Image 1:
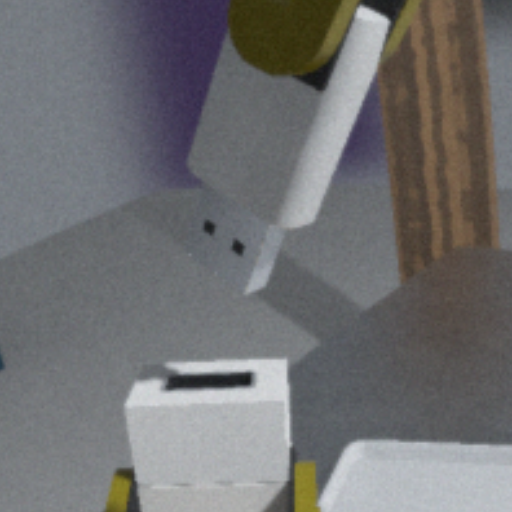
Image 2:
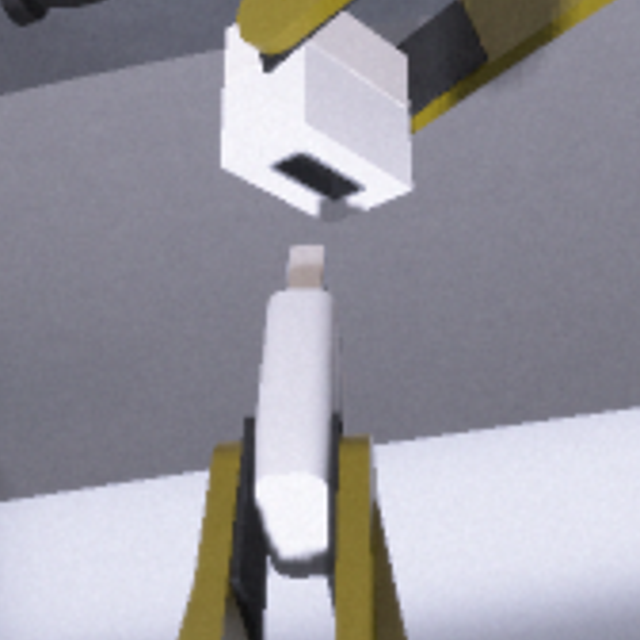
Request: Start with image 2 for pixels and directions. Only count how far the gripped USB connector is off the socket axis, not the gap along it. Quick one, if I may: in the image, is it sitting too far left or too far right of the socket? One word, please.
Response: left

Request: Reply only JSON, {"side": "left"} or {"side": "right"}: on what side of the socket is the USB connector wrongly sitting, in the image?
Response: {"side": "left"}

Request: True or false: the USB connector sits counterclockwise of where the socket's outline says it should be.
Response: False.

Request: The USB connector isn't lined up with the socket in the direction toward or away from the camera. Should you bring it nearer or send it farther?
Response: Farther

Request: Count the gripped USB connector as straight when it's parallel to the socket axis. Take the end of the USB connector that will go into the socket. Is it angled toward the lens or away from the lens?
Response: Away from the lens

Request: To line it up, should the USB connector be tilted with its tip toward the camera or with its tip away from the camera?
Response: Tilt it 25° with its tip toward the camera.

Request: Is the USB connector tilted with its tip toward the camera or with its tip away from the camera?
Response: It's tilted 25° with its tip away from the camera.

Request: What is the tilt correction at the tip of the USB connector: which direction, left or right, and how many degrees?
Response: Left, 3°

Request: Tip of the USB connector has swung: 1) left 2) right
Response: 2
